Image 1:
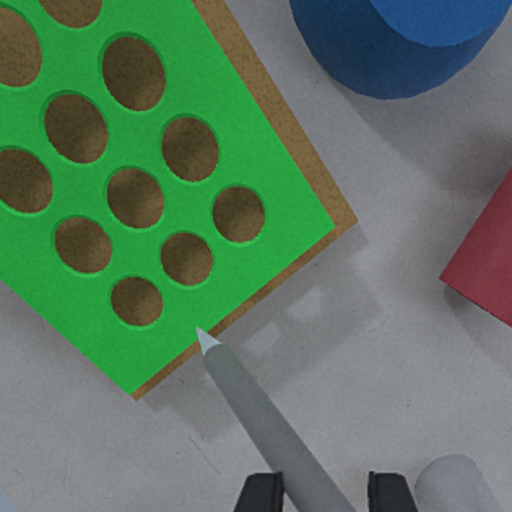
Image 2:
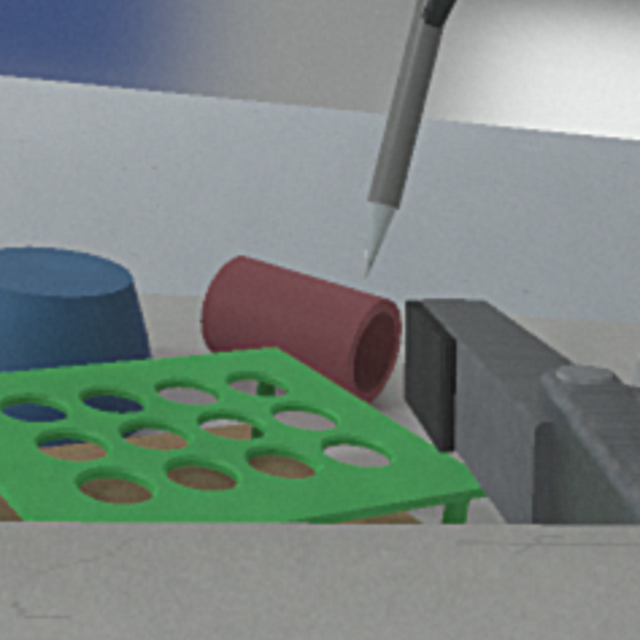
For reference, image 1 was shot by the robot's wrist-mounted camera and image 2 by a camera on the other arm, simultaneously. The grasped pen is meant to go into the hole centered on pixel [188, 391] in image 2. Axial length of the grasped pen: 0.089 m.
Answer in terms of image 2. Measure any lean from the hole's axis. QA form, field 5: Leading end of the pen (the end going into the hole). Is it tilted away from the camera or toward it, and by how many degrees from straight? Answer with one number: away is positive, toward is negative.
-15°

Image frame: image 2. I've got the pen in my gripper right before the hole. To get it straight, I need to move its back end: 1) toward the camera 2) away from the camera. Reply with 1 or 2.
1

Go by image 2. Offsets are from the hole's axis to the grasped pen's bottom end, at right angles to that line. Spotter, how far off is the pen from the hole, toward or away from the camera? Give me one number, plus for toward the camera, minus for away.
+2.4 mm

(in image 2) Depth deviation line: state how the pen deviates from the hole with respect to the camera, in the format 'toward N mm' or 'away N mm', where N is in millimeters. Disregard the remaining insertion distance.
toward 2.4 mm

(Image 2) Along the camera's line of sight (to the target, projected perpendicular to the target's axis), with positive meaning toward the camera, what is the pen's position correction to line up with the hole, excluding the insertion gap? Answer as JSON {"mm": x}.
{"mm": -2.4}

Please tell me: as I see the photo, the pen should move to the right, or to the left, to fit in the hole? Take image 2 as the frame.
To the left

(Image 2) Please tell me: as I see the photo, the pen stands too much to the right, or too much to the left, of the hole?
Too much to the right

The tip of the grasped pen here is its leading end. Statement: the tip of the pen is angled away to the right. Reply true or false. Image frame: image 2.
false
